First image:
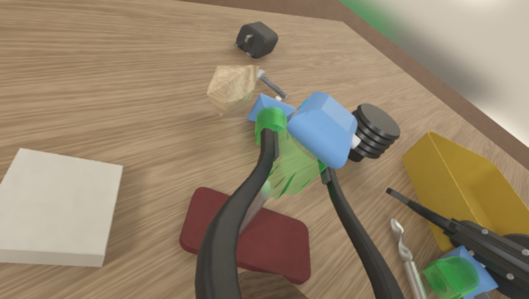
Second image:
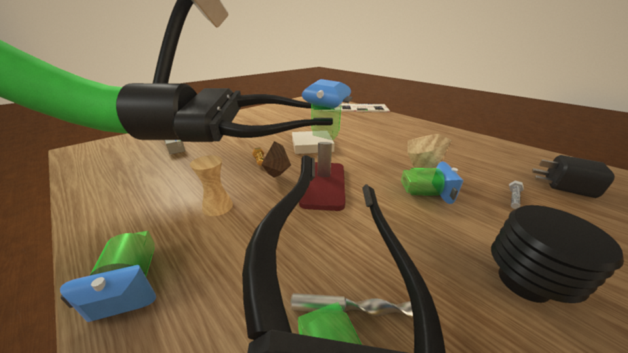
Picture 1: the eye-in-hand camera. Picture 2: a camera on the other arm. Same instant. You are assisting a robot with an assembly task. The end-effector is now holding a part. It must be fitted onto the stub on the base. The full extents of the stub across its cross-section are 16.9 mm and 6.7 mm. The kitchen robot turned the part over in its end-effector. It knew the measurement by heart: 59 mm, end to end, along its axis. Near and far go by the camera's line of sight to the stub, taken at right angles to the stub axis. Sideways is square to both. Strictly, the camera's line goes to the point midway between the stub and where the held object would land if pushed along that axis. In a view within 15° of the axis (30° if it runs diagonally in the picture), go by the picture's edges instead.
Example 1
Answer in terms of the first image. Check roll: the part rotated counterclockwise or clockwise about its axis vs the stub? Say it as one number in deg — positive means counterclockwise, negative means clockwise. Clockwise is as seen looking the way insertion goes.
-21.7
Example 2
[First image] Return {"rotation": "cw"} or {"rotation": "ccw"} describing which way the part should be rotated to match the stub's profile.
{"rotation": "ccw"}
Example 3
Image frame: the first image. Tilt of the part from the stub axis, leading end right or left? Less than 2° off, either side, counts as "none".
Left
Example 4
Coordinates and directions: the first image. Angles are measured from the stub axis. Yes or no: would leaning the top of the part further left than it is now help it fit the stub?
yes
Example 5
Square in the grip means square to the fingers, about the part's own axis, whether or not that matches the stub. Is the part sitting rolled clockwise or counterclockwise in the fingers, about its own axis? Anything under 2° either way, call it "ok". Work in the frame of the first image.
Clockwise
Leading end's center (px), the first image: (273, 179)
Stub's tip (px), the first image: (265, 189)
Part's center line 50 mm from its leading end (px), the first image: (326, 125)
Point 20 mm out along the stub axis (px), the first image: (280, 169)
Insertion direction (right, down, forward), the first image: [-0.44, 0.67, 0.60]
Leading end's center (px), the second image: (325, 134)
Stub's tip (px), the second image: (325, 142)
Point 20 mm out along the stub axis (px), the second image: (325, 126)
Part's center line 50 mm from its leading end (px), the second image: (326, 92)
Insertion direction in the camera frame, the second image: [-0.01, 0.85, 0.53]
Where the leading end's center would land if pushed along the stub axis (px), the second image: (324, 142)
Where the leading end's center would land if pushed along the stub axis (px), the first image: (265, 189)
